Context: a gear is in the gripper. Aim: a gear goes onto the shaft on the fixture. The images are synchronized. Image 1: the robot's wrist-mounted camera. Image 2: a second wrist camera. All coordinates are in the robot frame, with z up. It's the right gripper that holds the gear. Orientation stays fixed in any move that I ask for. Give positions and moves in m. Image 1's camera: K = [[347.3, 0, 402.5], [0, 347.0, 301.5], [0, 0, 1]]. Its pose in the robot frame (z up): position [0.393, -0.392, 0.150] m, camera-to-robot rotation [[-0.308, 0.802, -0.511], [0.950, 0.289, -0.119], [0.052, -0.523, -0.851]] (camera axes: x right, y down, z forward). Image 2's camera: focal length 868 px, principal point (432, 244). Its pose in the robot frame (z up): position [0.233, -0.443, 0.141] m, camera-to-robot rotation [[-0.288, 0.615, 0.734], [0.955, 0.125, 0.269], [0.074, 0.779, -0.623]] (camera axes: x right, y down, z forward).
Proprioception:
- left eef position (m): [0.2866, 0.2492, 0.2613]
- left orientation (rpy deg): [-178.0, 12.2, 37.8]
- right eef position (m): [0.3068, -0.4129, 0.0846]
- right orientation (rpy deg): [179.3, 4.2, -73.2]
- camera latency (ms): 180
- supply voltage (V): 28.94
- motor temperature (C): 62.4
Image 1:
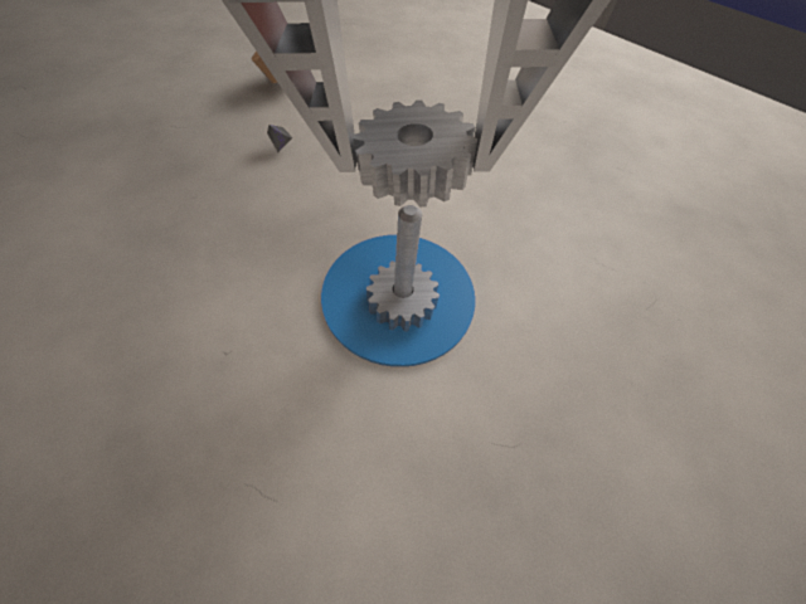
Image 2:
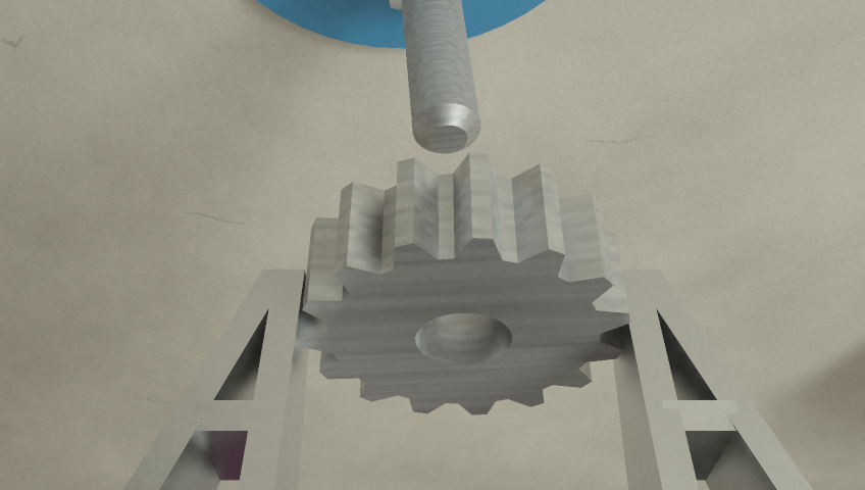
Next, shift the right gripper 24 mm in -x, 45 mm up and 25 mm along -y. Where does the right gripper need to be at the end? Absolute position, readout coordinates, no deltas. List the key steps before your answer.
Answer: Now at [0.3068, -0.4129, 0.0846]
Move by [-0.0240, -0.0250, 0.0450]
x: 0.3068 - 0.0240 = 0.2828
y: -0.4129 - 0.0250 = -0.4379
z: 0.0846 + 0.0450 = 0.1296
Answer: [0.2828, -0.4379, 0.1296]
